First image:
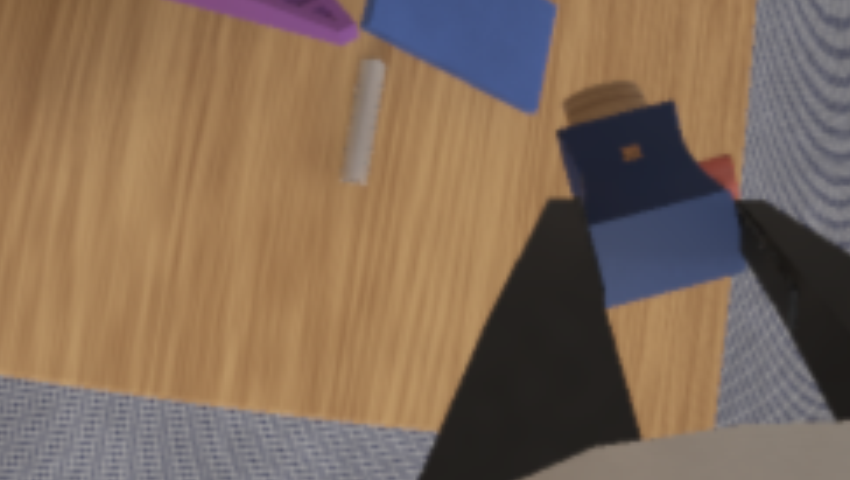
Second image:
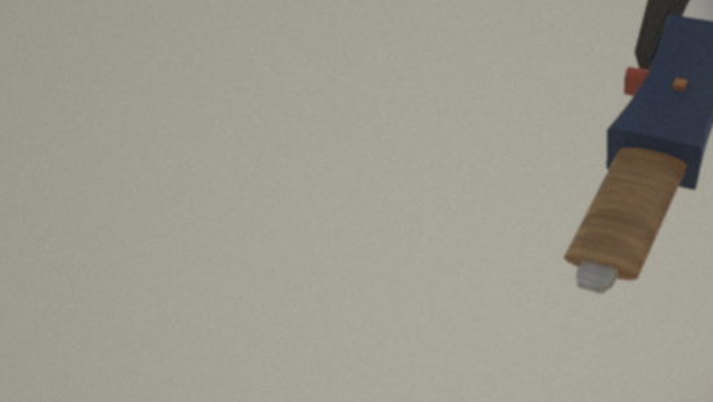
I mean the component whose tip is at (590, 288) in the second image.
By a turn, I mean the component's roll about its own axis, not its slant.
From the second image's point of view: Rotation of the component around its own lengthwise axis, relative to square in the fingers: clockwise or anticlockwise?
Clockwise
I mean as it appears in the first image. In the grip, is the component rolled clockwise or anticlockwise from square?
Anticlockwise
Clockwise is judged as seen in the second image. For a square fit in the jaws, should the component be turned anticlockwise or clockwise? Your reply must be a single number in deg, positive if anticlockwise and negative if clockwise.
15.1
